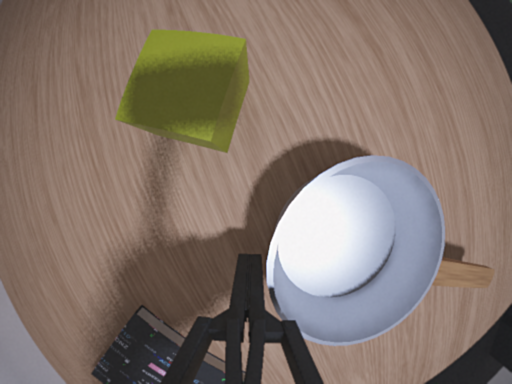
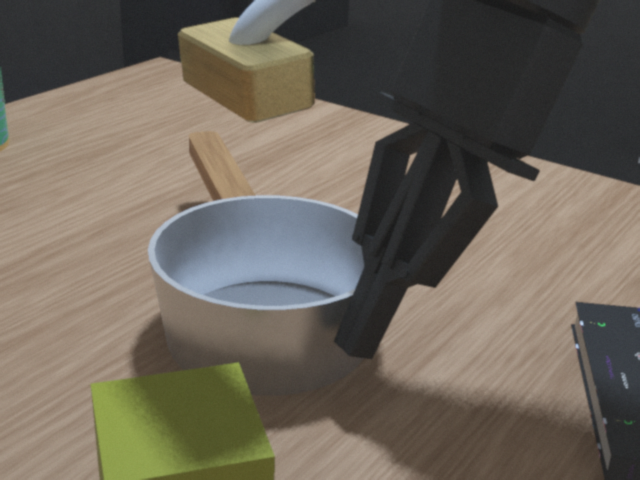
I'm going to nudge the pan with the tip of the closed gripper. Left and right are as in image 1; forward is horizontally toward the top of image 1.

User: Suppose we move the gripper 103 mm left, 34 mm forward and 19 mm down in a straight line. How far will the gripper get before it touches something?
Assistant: All the way
